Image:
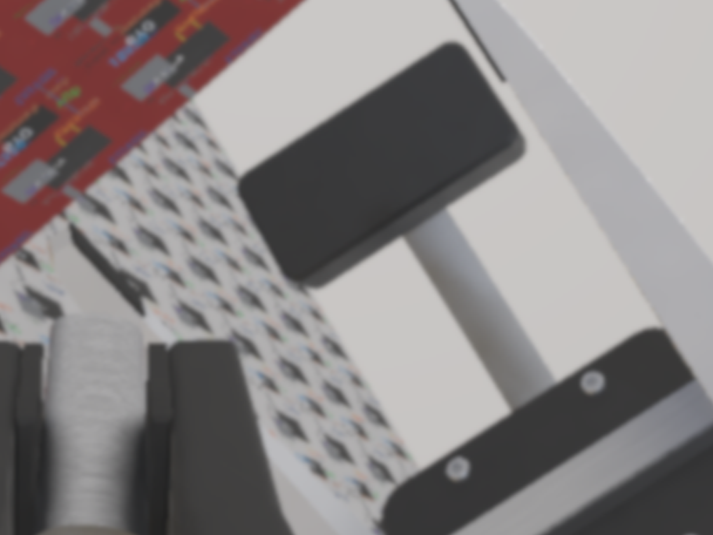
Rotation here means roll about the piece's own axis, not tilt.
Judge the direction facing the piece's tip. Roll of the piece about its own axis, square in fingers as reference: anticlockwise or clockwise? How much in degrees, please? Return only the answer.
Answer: Anticlockwise, 7.3°

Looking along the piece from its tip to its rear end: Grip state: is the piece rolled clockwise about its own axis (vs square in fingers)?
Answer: No

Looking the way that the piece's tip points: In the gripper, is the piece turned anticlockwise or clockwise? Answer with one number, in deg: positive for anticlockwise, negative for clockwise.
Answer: -7.3

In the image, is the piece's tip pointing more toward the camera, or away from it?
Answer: Away
